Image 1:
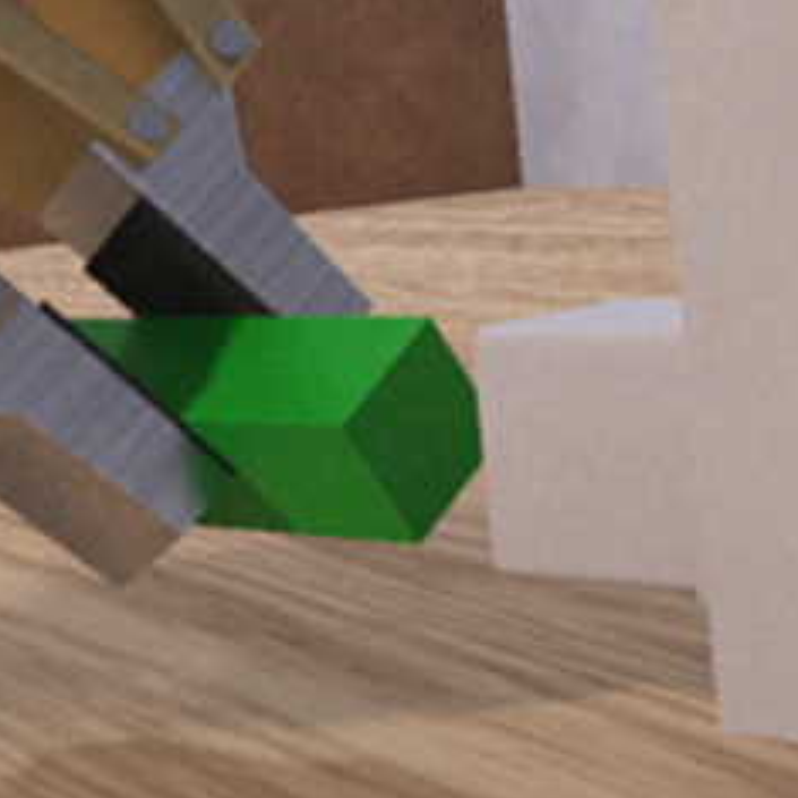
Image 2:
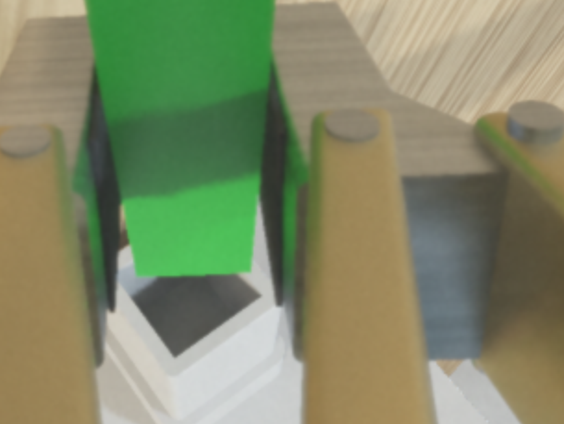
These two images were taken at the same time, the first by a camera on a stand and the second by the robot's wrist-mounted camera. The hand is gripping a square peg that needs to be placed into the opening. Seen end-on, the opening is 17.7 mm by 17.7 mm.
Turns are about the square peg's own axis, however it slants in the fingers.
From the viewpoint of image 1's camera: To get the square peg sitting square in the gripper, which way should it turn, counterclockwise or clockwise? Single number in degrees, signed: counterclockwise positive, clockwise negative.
0

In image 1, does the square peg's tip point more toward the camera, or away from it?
Toward

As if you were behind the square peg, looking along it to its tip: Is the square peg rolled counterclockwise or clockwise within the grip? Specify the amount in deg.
0°

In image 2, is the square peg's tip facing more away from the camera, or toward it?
Away
